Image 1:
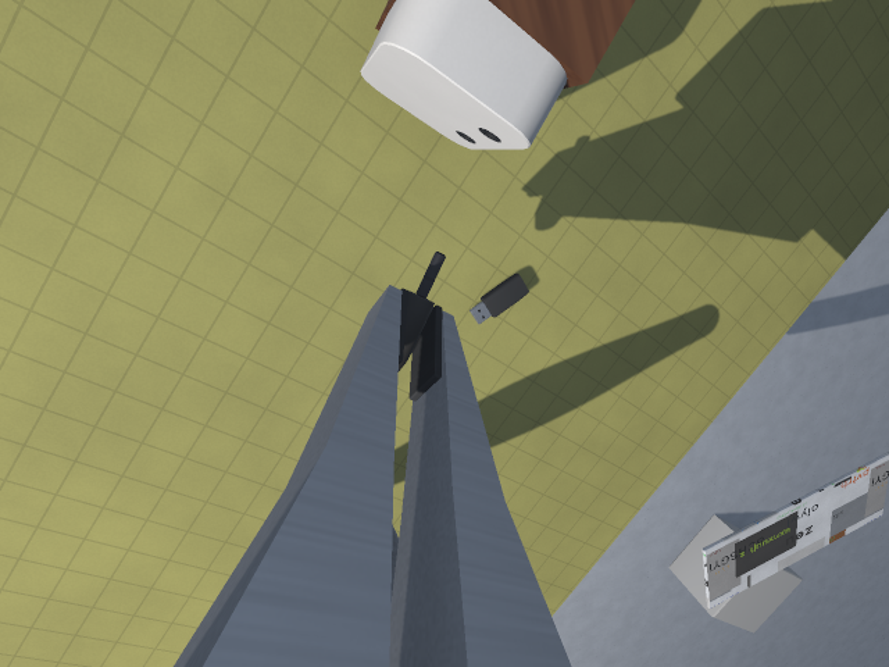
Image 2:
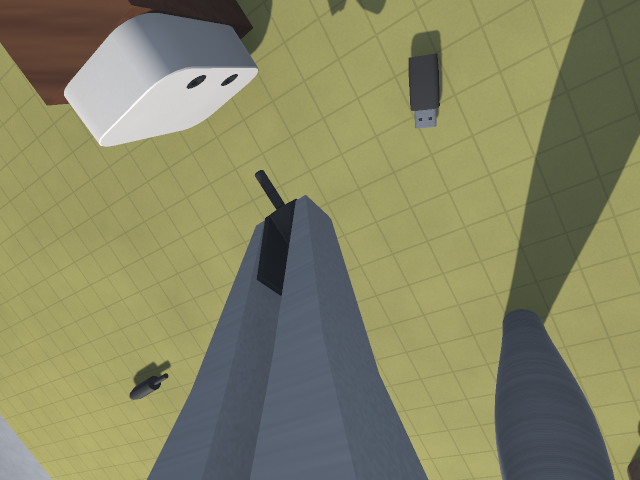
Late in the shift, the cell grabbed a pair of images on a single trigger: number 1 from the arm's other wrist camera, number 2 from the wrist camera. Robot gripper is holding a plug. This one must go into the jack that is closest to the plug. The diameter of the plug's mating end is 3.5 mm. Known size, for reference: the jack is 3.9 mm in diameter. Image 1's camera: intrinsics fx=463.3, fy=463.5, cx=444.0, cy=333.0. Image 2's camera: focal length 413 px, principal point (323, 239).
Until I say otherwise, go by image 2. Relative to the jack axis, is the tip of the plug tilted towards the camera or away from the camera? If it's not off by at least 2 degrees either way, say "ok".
away

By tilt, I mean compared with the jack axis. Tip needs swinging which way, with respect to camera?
Toward the camera.

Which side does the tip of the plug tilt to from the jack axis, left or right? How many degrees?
1 degree right

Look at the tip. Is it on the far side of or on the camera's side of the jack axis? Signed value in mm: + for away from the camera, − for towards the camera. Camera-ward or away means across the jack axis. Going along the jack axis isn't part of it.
-4.9
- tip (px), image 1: (441, 253)
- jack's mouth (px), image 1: (489, 135)
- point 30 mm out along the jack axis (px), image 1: (438, 230)
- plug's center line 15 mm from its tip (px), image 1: (419, 299)
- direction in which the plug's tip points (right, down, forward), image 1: [0.43, -0.90, -0.11]
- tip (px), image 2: (258, 171)
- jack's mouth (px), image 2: (196, 81)
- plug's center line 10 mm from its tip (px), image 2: (274, 197)
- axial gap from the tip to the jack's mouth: 35.2 mm
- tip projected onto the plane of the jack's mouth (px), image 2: (194, 76)
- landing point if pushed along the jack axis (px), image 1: (503, 140)
